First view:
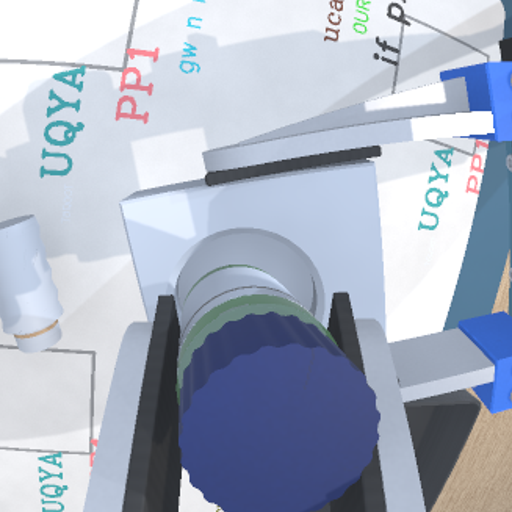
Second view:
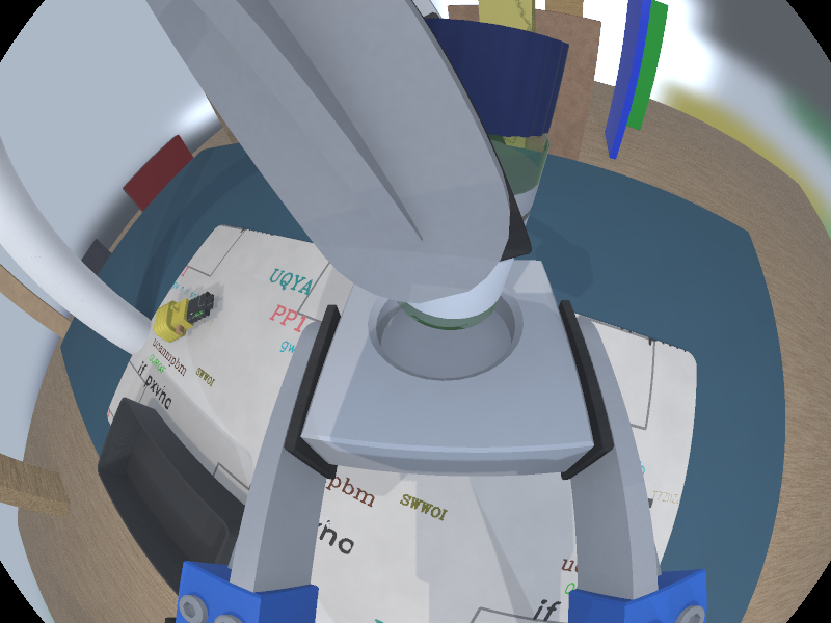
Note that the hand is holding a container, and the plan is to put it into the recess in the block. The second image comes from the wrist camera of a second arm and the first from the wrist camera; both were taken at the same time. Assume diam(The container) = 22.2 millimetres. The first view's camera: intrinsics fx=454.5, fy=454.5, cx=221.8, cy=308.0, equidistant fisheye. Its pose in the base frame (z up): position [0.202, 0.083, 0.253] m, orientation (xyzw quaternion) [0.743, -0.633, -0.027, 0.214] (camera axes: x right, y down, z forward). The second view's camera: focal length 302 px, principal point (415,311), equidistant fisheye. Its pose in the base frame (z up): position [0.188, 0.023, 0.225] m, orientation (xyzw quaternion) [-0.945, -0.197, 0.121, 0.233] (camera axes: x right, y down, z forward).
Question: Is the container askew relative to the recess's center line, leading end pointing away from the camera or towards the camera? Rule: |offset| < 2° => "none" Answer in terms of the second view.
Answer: Away
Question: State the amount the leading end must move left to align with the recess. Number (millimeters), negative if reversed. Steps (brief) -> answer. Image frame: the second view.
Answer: Leading end at (445,291), recess at (445,314)
Gap along the axis ≈ 5.0 mm
Pushed straight in, it lands at (445,308)
Its miss has a component of 0.6 px right
Scale that way ≈ 4.52 px/mm
Offset = 0.6 / 4.52 = 0.1 mm
So: 0.1
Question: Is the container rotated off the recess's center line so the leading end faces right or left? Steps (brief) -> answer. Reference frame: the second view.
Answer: Leading end at (445,291)
30 mm back along its center line: (465,159)
If it were straight, that would be at (438,148)
The difference has a component of 25.3 px right
At about 6.57 px/mm, that's 25.3 / 6.57 = 3.9 mm
Its rear end leans asin(3.9 / 30) = 7° that way, so its leading end points left
So: Left
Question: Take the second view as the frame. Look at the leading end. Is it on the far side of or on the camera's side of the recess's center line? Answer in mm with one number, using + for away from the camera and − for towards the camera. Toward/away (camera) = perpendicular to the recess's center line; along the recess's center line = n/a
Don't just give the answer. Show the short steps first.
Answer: The second view: leading end at (445,291), recess at (445,314)
The first view: leading end at (236,316), recess at (245,306)
Let g be the gap along the axis, d the offset away from the second view's camera, and s the offset to the right in the second view
s ≈ 0.1 mm
In the second view it looks 4.8 mm out along the axis: 0.71 g + 0.7 d = 4.8
In the first view it looks -1.8 mm across the axis (right is positive): -0.97 d - 0.23 s = -1.8
Solving: g = 5.0 mm, d = 1.8 mm
So: 1.8
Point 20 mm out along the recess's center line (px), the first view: (243,350)
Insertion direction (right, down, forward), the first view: [0.06, -0.39, 0.92]
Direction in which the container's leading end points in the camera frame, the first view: [-0.07, -0.24, 0.97]
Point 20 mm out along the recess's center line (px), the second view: (442,233)
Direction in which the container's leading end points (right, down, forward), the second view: [-0.03, 0.60, 0.80]
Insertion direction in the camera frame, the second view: [0.09, 0.72, 0.69]
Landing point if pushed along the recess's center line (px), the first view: (236,307)
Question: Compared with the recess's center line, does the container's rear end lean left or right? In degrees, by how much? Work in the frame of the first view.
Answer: Right, 7°
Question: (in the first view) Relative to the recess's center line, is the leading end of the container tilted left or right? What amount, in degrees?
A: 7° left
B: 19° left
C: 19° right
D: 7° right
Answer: A
